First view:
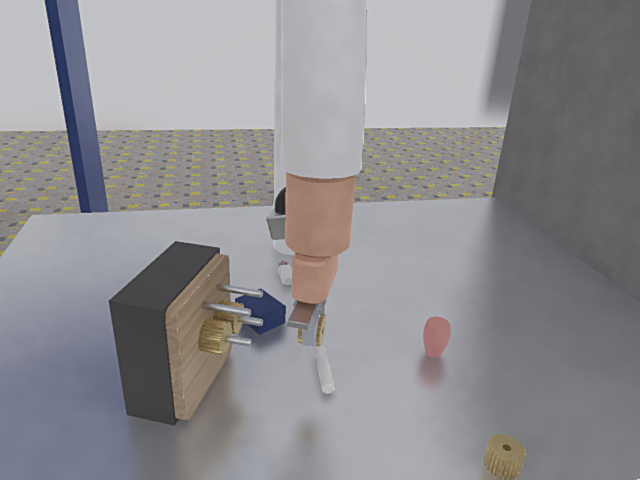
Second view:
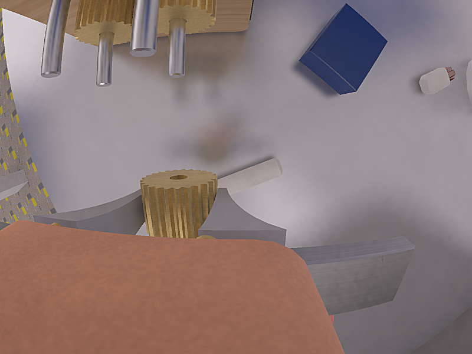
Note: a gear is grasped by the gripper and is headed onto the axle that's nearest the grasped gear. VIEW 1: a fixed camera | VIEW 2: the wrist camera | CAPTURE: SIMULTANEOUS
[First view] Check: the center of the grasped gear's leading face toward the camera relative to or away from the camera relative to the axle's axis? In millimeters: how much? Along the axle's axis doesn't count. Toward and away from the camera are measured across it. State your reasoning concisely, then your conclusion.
The first view: leading end at [301, 326], axle at [262, 322]
The second view: leading end at [178, 177], axle at [175, 76]
Let g be the gap along the axis, d the offset away from the first view's camera, and s the offset downward in the first view
s ≈ -2.7 mm
In the first view it looks 37.3 mm out along the axis: 0.96 g + 0.26 d = 37.3
In the second view it looks 0.0 mm across the axis (right is positive): 0.93 d - 0.37 s = 0.0
Solving: g = 39.1 mm, d = -1.1 mm
So: toward, 1.1 mm
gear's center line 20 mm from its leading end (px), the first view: [322, 330]
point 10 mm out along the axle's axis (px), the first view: [272, 324]
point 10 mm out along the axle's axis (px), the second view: [175, 101]
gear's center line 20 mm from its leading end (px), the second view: [182, 224]
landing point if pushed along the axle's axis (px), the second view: [175, 74]
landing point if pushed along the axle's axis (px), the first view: [262, 320]

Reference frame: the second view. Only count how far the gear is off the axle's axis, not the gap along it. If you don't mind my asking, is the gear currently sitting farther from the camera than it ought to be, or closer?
closer
